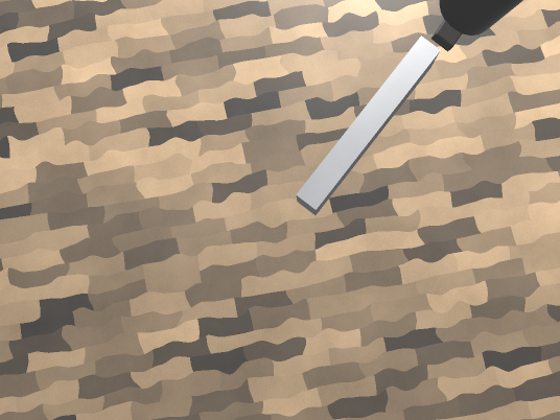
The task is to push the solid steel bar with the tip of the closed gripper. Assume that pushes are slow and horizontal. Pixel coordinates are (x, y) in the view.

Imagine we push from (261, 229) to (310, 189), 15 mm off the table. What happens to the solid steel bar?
It slides along with almost no turn.
